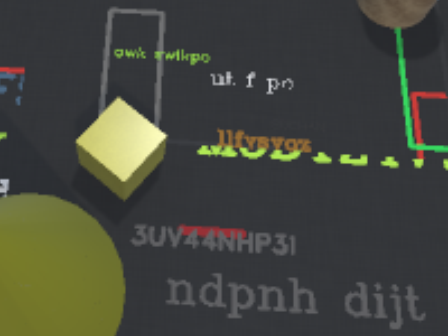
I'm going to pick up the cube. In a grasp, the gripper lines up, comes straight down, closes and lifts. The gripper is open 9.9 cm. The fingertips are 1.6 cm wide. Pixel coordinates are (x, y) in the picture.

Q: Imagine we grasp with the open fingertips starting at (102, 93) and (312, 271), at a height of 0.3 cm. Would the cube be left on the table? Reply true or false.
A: true
